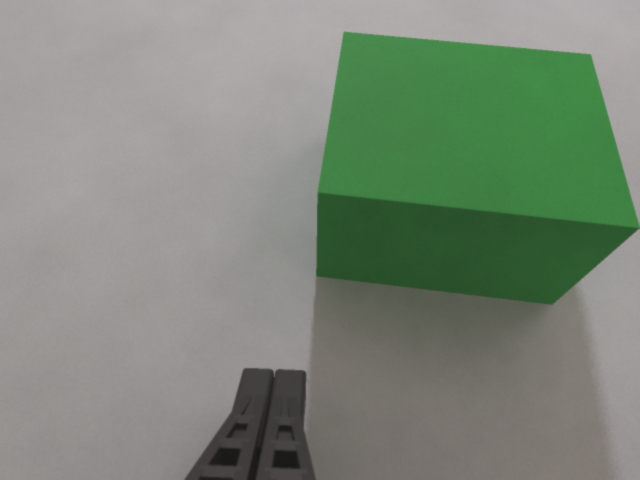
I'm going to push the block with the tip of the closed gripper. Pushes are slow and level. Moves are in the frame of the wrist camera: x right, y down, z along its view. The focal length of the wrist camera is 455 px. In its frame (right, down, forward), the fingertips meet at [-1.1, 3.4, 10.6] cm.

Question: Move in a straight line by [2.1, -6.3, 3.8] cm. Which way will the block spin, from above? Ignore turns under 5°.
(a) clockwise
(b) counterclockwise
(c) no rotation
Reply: a
